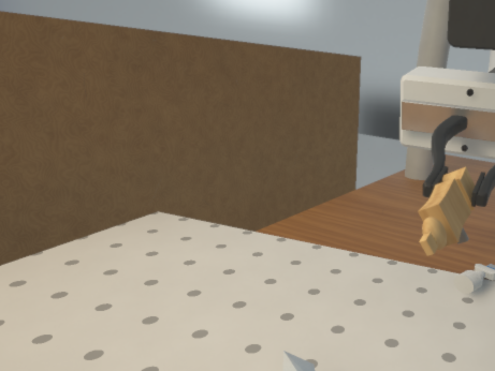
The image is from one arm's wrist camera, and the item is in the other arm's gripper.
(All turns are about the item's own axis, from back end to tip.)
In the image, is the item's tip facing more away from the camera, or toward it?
toward
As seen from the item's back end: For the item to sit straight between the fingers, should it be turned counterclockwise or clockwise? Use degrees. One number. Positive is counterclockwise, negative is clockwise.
31
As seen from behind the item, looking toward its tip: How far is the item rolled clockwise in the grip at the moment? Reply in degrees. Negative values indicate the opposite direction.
31
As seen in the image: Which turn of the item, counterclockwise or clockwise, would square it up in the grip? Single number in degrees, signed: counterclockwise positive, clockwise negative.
-31
